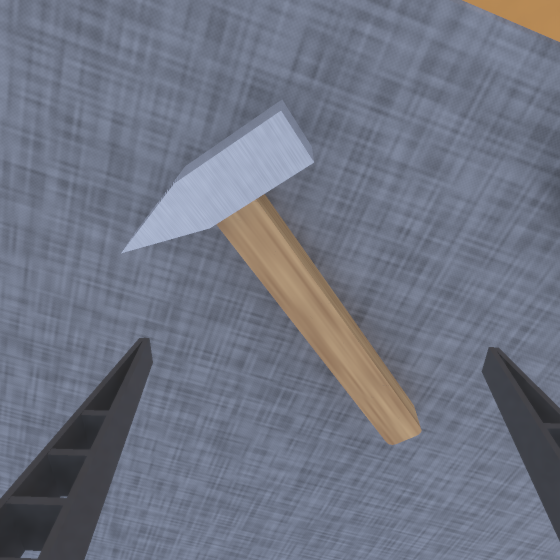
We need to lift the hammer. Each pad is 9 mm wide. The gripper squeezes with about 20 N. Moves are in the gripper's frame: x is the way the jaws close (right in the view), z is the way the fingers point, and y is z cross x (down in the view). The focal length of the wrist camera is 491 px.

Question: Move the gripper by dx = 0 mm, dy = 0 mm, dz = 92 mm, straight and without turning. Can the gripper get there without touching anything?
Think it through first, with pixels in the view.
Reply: Path of the gripper's tip: (317, 354) to (308, 225)
Height above the table: 129 mm to 37 mm
Nothing is in the way.
Answer: Yes

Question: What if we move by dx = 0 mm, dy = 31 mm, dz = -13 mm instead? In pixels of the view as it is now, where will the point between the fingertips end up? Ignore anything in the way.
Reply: (313, 467)

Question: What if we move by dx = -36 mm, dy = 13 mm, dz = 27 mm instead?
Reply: (208, 333)
